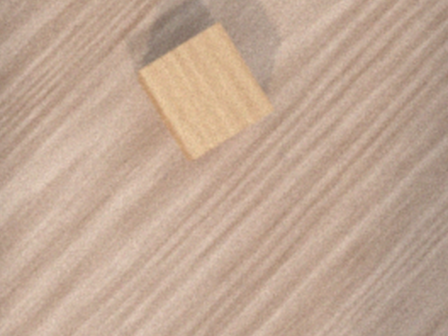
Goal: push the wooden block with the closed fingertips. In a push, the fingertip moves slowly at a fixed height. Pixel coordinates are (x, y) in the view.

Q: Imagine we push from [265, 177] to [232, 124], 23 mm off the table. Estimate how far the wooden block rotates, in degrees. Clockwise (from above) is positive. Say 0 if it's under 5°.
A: 0
